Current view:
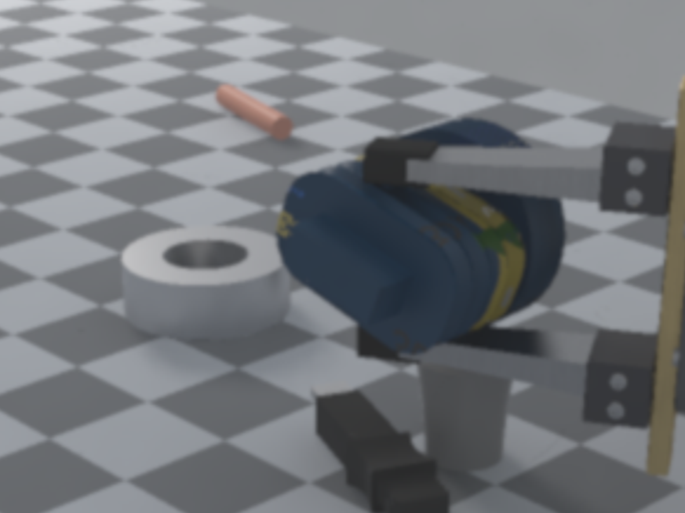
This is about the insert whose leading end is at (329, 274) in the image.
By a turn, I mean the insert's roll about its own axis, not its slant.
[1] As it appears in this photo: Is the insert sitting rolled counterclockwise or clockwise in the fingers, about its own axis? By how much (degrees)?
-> 19.3 degrees clockwise
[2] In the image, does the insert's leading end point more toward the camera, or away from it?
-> Toward
